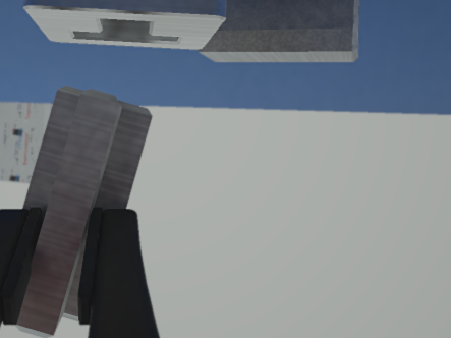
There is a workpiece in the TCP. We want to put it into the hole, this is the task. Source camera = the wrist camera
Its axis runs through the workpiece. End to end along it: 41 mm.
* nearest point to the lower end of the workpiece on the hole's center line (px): [121, 96]
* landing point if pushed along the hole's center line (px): [109, 31]

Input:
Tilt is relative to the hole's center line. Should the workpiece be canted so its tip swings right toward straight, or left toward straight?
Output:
Left

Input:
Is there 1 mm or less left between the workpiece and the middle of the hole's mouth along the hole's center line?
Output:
no
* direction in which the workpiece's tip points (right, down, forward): [0.27, -0.96, 0.06]
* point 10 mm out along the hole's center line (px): [122, 86]
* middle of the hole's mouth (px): [125, 31]
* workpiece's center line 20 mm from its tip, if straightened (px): [99, 207]
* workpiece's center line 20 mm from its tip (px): [74, 203]
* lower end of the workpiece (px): [105, 95]

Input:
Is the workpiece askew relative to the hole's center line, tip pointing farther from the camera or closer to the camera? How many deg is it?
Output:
1° closer

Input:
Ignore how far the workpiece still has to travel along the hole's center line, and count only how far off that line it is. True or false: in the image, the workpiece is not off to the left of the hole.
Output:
False

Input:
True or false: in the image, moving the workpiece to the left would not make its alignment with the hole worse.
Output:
False
